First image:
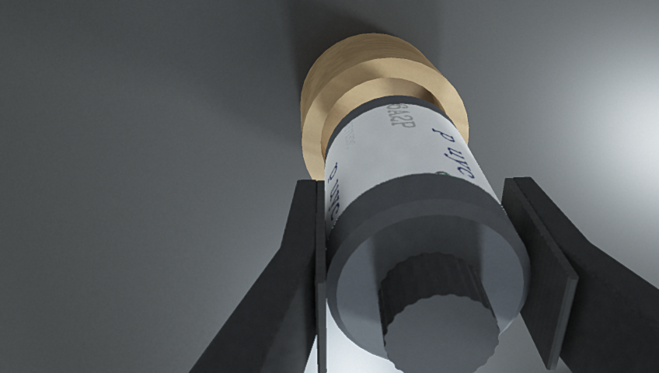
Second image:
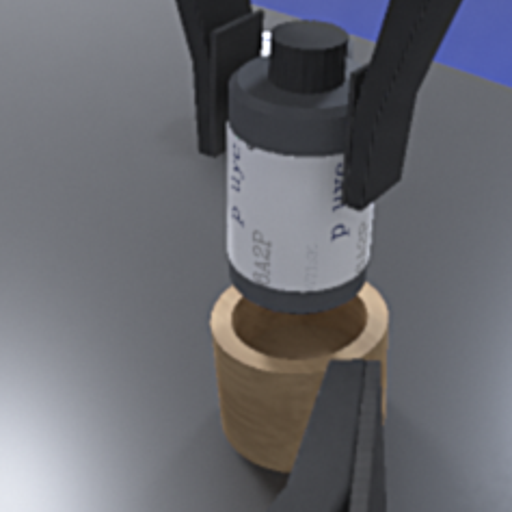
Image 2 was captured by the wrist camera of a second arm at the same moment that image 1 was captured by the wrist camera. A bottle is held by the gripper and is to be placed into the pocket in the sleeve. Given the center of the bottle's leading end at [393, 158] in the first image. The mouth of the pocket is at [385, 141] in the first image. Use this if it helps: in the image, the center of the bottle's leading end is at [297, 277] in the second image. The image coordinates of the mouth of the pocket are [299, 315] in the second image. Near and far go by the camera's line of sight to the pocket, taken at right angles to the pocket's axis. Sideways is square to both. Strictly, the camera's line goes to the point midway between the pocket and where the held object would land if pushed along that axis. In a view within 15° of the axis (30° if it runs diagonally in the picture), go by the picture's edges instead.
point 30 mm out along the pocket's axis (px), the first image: [403, 183]
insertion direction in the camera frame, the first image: [-0.06, -0.43, 0.90]
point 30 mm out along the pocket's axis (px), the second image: [296, 228]
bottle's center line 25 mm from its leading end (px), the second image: [300, 200]
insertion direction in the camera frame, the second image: [-0.05, 0.76, 0.64]
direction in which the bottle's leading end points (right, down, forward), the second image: [-0.11, 0.76, 0.64]
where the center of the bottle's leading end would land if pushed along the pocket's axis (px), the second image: [299, 316]
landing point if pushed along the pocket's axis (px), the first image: [385, 141]
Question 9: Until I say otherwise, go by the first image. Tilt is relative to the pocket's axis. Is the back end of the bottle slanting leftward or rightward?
It slants leftward.
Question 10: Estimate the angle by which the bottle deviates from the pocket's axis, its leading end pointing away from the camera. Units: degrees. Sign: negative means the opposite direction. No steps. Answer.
-1
